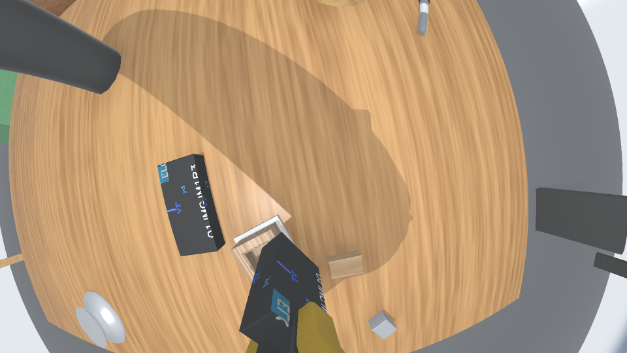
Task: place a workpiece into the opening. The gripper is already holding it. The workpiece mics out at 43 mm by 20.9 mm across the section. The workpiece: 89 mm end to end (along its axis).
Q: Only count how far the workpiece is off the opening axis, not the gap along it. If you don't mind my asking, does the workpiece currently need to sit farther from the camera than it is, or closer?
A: farther

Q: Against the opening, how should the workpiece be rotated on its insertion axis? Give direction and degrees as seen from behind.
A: Clockwise 12°

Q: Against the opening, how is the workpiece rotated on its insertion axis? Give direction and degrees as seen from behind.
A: Anticlockwise 12°

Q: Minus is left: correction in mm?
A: -13.2 mm

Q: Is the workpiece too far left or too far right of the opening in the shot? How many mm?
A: Right, 13.2 mm

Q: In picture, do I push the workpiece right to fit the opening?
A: No

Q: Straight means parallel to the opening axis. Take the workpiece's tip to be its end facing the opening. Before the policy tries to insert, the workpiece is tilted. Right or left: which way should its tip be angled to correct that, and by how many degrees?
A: Right, 5 degrees

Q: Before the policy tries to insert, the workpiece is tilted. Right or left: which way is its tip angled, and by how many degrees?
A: Left, 5 degrees

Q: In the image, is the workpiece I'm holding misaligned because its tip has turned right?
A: No

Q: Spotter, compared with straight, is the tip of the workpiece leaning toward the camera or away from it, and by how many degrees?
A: Toward the camera, 6°
